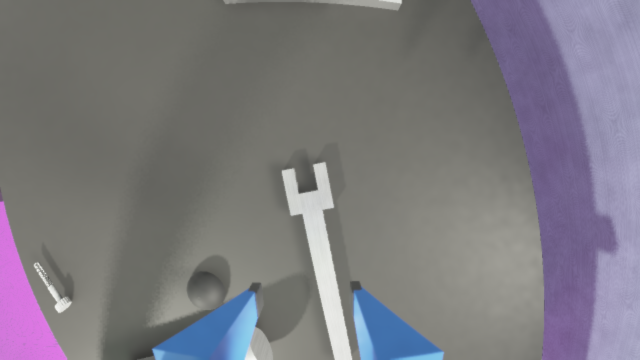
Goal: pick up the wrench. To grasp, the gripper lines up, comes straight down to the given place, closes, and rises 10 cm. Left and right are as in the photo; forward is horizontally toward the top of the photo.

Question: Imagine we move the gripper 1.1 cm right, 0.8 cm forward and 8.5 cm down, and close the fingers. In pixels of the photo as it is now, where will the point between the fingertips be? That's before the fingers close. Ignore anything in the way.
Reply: (324, 237)

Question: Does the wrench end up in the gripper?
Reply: Yes.
